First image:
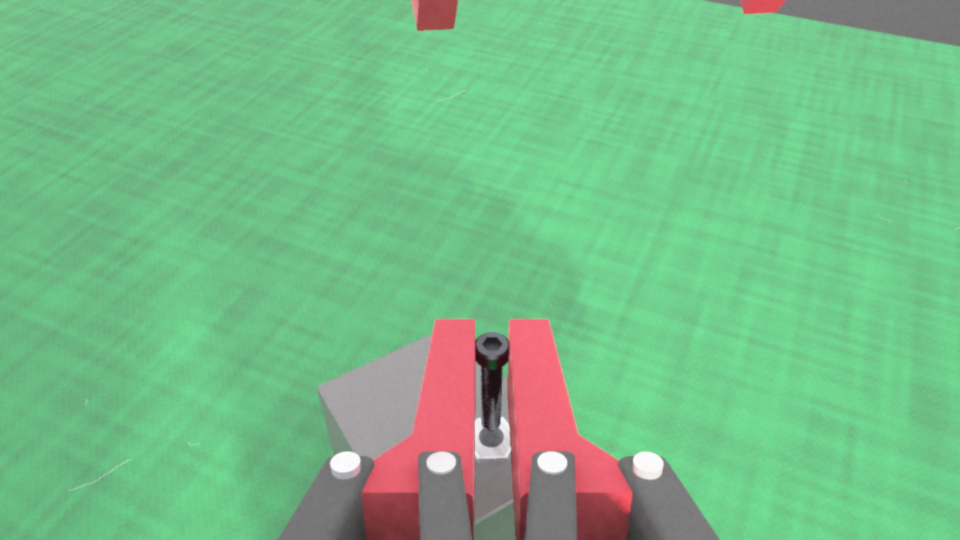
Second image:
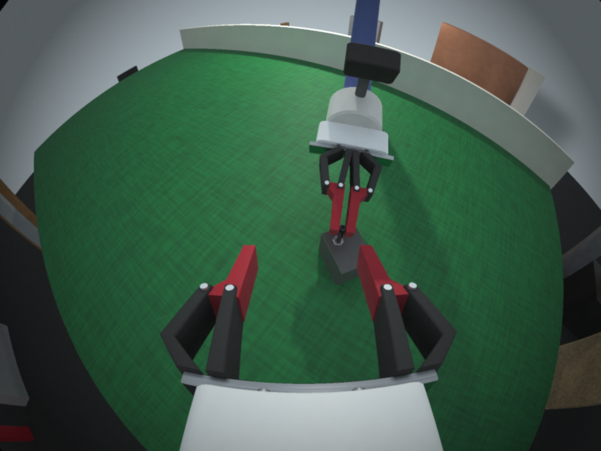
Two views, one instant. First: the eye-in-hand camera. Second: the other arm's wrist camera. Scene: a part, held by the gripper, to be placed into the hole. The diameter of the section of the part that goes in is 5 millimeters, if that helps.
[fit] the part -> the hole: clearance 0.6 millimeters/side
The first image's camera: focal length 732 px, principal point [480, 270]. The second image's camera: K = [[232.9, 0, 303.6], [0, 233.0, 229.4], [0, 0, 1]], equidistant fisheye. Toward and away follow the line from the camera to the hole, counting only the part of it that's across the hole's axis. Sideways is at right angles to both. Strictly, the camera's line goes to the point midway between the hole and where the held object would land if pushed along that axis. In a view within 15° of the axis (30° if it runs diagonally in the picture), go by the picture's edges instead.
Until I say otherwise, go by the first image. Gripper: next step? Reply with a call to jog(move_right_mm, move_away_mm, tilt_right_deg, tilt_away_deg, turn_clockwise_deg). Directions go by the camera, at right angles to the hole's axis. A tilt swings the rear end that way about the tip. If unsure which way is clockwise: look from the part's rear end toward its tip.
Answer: jog(0.2, -2.6, 0, 0, 0)
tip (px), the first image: [490, 422]
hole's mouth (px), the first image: [491, 436]
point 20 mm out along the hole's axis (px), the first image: [492, 386]
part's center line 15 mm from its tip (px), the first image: [491, 385]
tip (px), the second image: [338, 241]
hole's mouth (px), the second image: [338, 240]
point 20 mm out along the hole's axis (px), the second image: [341, 231]
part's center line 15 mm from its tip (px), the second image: [340, 234]
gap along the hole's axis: 1.9 mm
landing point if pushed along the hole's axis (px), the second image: [338, 242]
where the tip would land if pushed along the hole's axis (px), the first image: [490, 427]
